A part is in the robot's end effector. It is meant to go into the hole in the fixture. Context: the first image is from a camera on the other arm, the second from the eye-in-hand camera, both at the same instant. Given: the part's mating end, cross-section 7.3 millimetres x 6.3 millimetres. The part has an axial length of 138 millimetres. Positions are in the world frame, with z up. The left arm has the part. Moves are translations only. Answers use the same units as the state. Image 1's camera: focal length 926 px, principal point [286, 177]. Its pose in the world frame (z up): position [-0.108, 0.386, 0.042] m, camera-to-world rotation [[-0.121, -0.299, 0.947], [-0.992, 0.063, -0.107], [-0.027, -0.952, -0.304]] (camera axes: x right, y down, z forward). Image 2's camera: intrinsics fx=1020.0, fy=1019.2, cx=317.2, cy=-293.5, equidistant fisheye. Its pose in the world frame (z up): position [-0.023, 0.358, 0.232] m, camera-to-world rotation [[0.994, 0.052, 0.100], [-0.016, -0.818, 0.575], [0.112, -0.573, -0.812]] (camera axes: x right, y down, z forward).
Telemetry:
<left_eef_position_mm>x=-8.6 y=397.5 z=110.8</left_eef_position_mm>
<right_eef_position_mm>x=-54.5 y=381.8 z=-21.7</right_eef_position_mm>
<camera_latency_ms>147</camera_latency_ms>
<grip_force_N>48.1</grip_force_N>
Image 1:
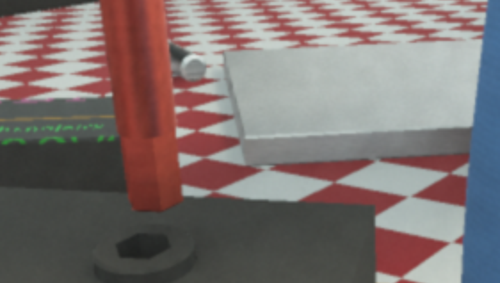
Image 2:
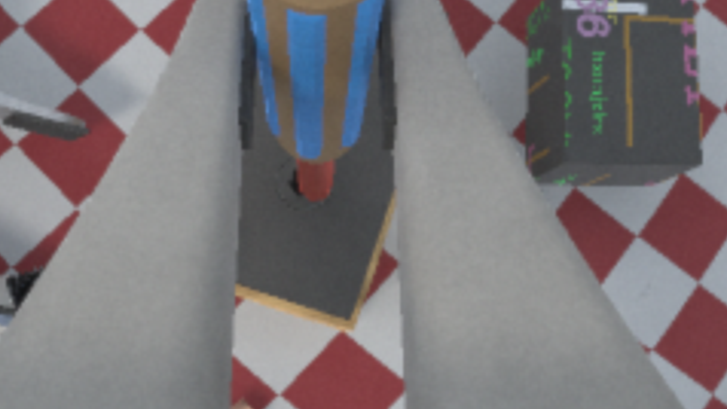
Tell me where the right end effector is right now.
x=-54.5 y=381.8 z=-21.7
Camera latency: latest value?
147 ms
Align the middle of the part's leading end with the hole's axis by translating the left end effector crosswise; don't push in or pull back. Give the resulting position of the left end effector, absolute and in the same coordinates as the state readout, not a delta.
x=-11.1 y=399.6 z=110.5
